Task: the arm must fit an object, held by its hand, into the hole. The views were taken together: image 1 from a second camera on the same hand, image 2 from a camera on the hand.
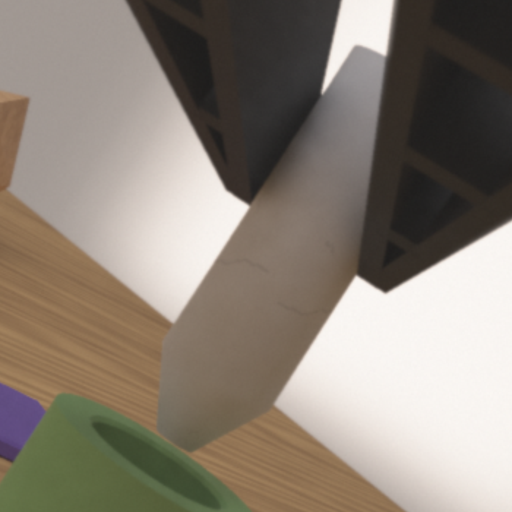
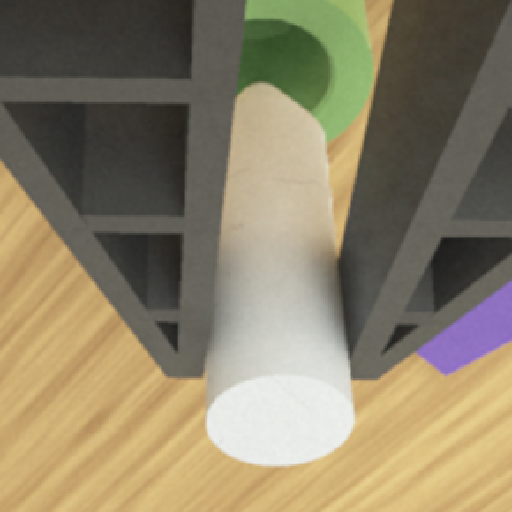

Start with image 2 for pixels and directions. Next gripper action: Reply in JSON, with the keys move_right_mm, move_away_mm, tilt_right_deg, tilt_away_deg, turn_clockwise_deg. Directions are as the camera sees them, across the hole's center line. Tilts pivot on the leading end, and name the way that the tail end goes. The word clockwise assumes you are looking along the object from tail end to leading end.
{"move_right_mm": 0.1, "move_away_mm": -0.9, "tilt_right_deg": 0, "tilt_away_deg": 0, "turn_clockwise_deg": 0}
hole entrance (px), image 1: (158, 461)
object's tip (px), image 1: (174, 440)
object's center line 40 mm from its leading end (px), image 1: (338, 185)
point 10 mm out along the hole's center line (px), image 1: (200, 397)
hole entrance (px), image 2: (260, 78)
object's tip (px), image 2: (260, 98)
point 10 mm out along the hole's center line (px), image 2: (263, 125)
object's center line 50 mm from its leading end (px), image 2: (277, 375)
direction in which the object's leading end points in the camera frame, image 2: [0.00, -0.73, 0.69]
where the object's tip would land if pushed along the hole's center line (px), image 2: (259, 83)
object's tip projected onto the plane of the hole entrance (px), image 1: (160, 461)
